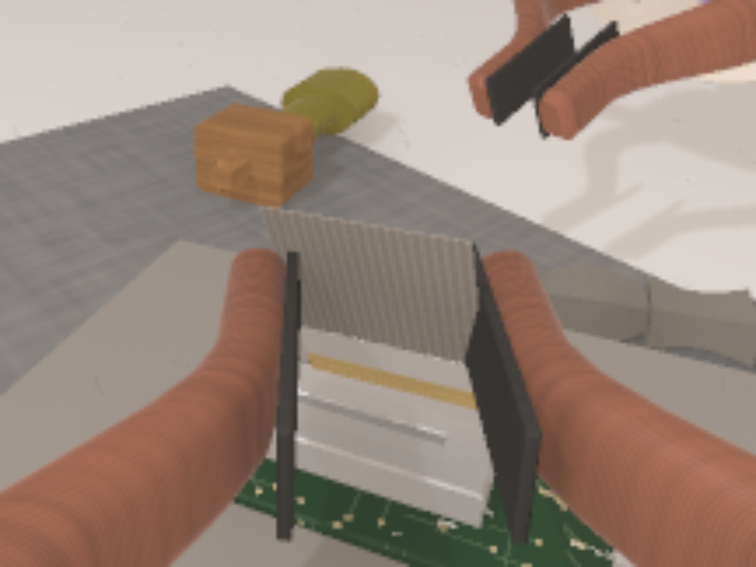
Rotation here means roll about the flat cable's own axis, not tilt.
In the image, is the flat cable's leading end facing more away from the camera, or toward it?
away
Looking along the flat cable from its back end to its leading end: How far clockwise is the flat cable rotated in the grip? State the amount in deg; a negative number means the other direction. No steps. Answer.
+22
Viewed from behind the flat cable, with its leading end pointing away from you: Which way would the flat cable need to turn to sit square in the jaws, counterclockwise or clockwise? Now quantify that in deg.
counterclockwise, 22 degrees
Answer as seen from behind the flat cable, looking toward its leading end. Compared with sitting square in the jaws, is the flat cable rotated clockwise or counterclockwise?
clockwise
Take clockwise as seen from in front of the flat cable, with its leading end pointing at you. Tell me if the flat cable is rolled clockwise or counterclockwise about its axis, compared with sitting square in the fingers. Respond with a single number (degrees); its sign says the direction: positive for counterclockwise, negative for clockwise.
+22
